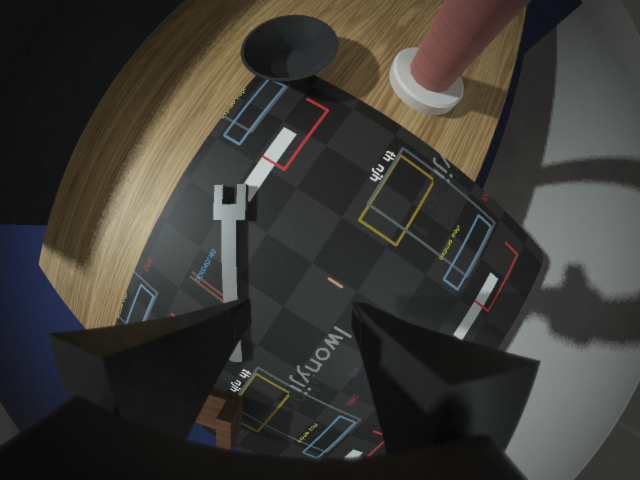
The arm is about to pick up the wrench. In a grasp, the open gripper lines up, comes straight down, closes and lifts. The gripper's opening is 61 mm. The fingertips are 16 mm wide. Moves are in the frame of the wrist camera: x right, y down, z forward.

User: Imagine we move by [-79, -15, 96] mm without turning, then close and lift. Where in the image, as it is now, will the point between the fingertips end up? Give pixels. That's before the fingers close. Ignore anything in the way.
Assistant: [229, 269]

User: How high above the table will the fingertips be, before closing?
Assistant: 6 mm

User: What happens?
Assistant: It's held firmly, and lifts cleanly.
